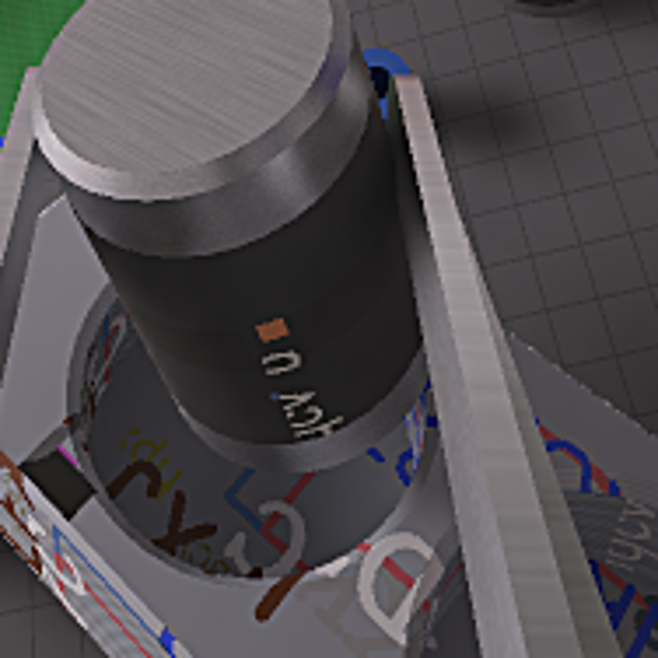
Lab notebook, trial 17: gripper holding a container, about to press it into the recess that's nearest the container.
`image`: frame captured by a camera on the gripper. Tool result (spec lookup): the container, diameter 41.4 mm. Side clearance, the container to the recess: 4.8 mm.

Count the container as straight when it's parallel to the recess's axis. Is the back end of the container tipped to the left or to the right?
left

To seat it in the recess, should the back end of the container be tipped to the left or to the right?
right

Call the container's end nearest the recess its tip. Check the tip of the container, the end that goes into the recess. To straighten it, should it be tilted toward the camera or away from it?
Toward the camera

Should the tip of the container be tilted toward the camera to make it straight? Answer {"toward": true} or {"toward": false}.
{"toward": true}

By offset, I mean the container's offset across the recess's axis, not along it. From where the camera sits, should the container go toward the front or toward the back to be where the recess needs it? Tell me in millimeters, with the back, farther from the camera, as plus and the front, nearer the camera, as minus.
-3.9 mm

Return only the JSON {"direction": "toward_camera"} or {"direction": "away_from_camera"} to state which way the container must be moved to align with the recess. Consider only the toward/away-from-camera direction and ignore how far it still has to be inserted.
{"direction": "toward_camera"}

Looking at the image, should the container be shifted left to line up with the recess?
Yes

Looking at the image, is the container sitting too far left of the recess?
No
